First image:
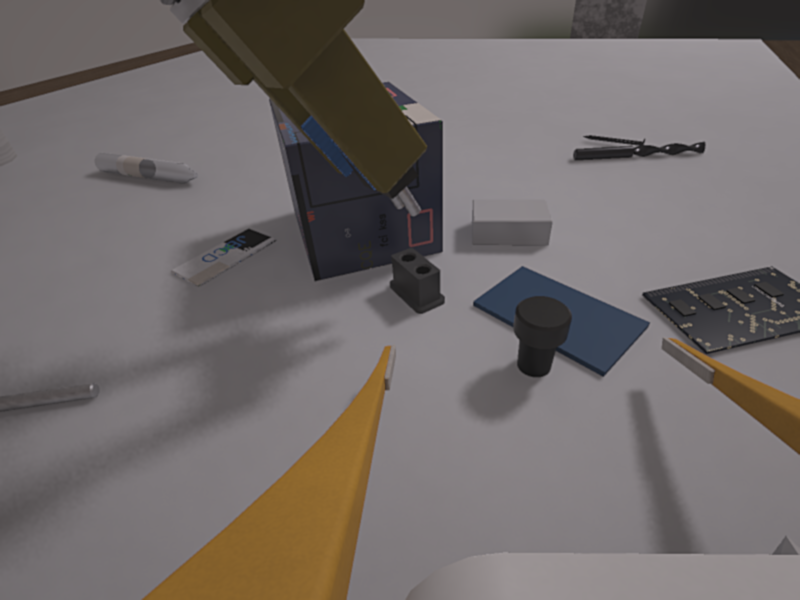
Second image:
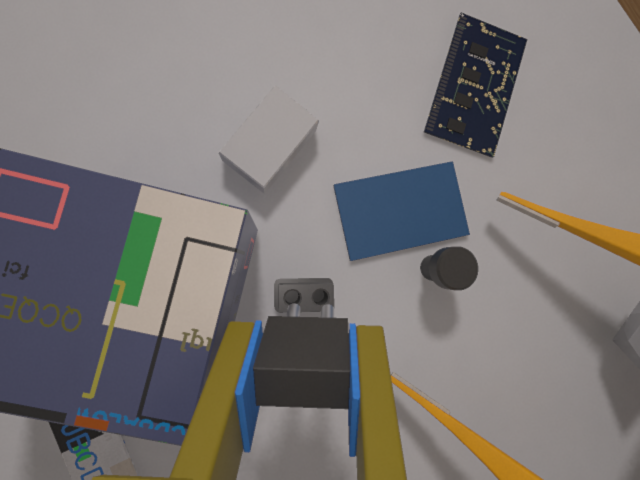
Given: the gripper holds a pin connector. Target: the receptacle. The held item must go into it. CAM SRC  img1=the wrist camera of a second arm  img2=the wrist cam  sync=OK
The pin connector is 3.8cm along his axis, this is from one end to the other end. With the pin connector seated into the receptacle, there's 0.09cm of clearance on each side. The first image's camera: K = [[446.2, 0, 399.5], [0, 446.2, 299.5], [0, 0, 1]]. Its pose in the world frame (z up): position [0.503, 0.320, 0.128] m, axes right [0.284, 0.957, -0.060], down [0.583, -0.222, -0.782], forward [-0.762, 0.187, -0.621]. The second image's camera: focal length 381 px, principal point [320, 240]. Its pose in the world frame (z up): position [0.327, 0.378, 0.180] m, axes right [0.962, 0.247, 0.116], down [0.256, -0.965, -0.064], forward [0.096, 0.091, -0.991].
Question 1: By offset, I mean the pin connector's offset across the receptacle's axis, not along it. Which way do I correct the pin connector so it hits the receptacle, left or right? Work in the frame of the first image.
right
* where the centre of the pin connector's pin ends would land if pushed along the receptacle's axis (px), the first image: [411, 263]
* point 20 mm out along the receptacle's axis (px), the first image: [413, 222]
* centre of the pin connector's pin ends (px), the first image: [408, 208]
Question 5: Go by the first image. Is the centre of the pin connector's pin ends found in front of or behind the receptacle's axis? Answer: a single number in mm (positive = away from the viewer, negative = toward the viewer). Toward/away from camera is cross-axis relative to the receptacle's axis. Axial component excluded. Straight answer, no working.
-0.3
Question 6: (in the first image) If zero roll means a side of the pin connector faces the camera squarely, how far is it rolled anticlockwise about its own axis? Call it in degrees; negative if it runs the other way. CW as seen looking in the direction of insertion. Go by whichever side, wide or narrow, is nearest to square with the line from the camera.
16
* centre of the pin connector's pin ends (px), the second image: [311, 309]
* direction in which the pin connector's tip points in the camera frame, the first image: [0.50, 0.61, 0.61]
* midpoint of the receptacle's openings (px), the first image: [415, 262]
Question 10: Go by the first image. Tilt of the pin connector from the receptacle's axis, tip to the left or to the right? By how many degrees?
27° right
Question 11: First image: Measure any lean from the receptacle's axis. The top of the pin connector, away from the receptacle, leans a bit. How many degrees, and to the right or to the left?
27° to the left
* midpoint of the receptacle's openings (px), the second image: [306, 298]
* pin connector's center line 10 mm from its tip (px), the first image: [395, 189]
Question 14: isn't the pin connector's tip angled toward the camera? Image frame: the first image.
no
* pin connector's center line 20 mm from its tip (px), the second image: [306, 345]
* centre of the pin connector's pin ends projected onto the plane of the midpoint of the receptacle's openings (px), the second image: [305, 302]
